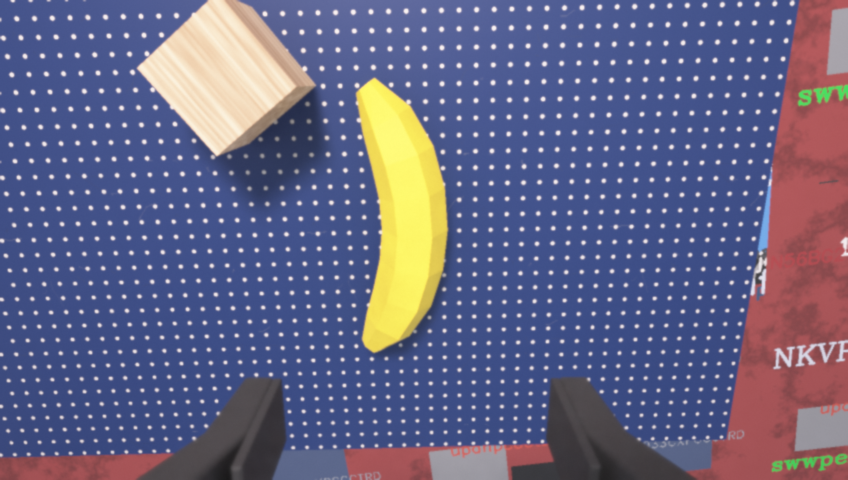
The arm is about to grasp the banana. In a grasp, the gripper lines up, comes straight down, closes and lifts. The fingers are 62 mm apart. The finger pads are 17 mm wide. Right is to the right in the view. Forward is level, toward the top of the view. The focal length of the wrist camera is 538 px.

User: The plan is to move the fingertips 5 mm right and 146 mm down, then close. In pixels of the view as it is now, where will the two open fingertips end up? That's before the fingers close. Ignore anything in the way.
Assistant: (364, 235) and (489, 236)

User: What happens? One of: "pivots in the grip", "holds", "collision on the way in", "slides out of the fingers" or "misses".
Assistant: holds

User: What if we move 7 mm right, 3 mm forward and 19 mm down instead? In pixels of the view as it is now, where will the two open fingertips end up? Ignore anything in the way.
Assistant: (327, 356) and (559, 356)
